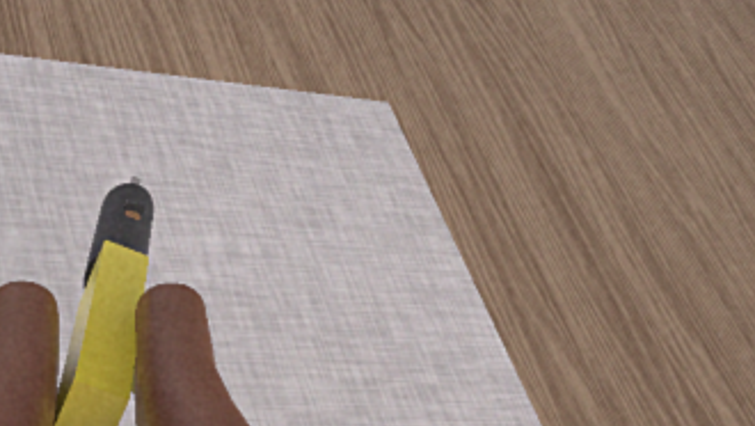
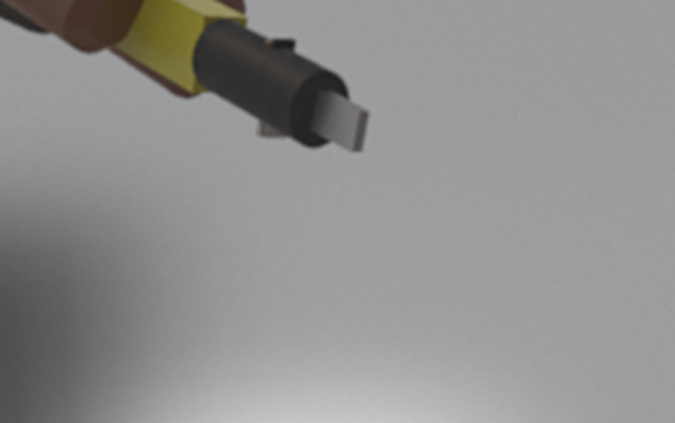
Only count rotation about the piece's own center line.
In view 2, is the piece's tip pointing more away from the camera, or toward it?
toward
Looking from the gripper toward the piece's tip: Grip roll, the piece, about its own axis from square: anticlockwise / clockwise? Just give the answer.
clockwise
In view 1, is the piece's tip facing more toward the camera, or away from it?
away
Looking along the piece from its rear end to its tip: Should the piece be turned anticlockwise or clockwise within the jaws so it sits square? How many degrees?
anticlockwise, 20 degrees
